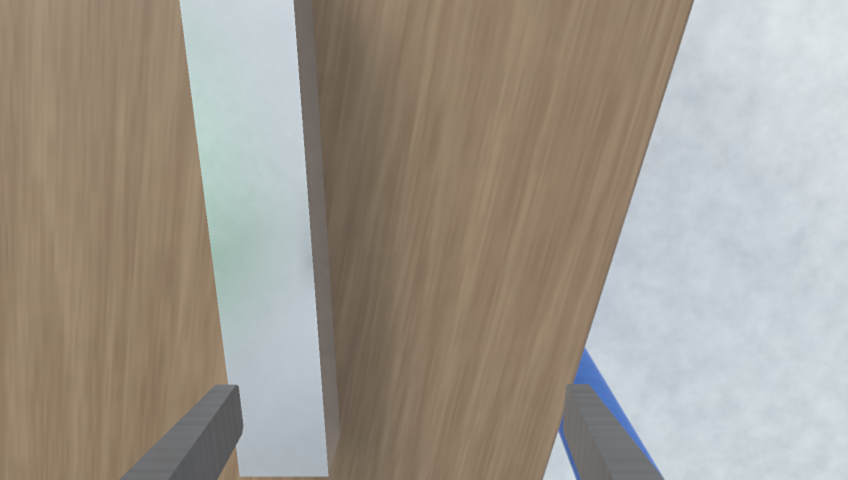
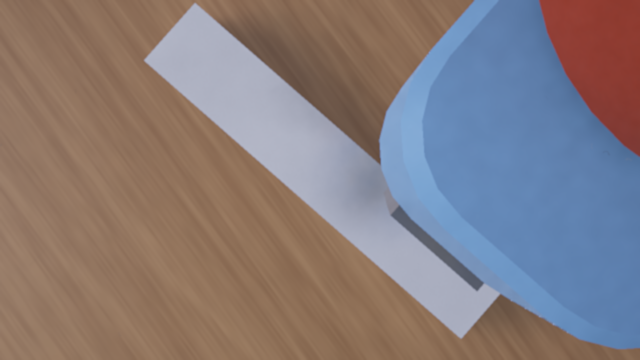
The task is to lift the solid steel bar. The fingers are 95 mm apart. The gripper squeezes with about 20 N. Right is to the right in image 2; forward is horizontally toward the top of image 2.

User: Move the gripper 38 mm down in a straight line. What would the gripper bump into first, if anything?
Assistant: Nothing
